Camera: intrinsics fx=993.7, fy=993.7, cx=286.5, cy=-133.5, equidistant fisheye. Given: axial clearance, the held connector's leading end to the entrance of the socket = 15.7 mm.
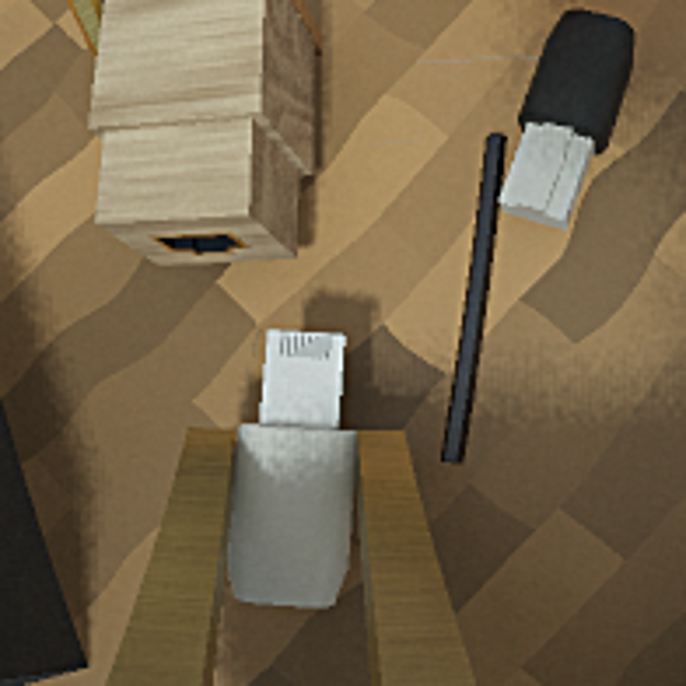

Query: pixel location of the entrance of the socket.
(199, 242)
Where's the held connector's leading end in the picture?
(306, 334)
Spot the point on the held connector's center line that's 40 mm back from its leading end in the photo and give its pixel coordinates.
(285, 583)
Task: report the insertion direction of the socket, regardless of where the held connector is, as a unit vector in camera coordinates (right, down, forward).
[0.01, -0.78, 0.62]
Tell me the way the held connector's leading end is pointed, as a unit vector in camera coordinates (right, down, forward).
[0.08, -0.84, 0.54]
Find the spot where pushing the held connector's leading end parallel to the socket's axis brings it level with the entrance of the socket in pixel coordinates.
(307, 240)
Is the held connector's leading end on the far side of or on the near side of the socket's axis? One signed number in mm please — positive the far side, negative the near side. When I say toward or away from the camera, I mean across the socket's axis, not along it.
-3.5
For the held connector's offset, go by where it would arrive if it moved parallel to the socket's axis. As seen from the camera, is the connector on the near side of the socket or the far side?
near
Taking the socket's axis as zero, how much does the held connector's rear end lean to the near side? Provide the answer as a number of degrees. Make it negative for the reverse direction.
-5.7
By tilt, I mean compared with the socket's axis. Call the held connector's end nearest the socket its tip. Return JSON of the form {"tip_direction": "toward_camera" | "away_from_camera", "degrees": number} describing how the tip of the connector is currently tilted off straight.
{"tip_direction": "toward_camera", "degrees": 5.7}
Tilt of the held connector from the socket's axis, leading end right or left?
Right
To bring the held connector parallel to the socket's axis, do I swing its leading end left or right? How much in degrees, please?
Left, 3.6°
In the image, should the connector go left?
Yes
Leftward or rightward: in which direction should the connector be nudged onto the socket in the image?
Leftward
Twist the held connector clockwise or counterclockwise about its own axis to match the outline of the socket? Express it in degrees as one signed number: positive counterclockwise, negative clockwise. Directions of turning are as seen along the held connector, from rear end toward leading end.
16.8
